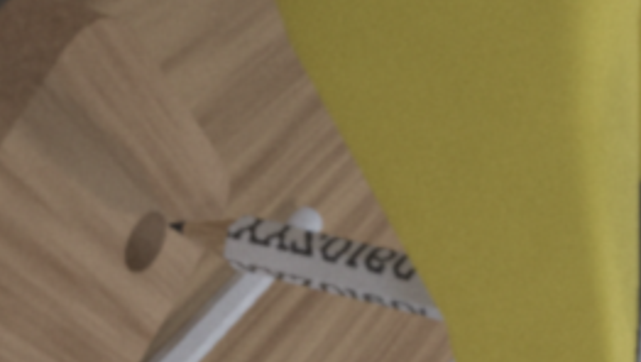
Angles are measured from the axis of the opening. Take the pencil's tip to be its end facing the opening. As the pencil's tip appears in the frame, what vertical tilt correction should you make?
Tip tilted up
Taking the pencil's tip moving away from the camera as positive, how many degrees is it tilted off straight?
6°
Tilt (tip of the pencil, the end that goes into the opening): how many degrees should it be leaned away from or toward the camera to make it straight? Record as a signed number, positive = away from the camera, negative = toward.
-6°
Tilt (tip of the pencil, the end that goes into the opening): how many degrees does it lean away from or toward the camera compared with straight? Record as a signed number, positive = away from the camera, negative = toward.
6°
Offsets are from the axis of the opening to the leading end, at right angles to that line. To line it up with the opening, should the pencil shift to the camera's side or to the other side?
the camera's side
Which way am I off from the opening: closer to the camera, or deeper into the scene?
Deeper into the scene.
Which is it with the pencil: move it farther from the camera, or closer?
Move it closer to the camera, 4.2 mm.
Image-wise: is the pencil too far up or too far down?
Too far up
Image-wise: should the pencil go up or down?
Down
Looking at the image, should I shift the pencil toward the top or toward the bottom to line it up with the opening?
Shift it toward the bottom of the image.
